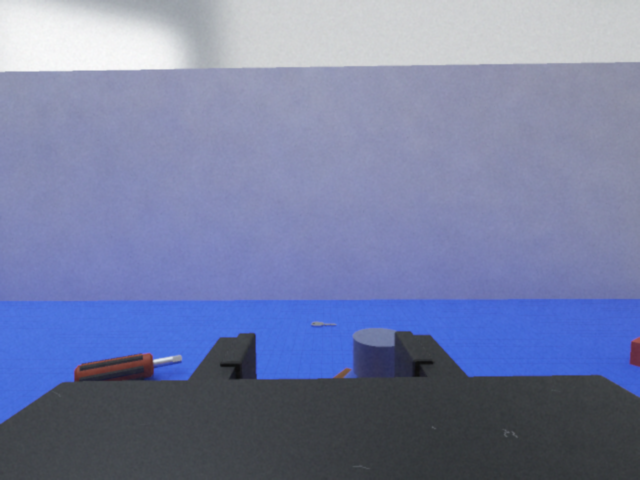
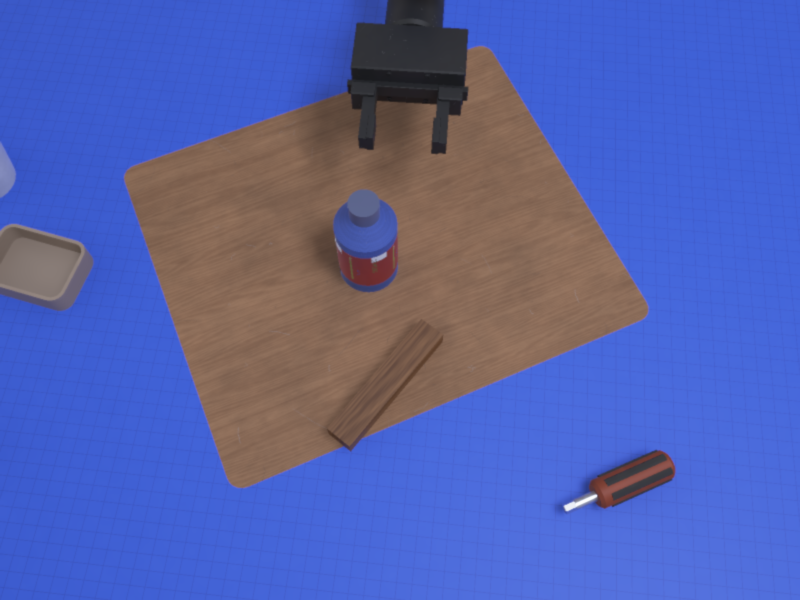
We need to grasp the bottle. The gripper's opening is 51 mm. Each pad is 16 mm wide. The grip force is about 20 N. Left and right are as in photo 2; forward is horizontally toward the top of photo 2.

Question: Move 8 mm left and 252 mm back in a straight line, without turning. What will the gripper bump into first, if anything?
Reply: The bottle
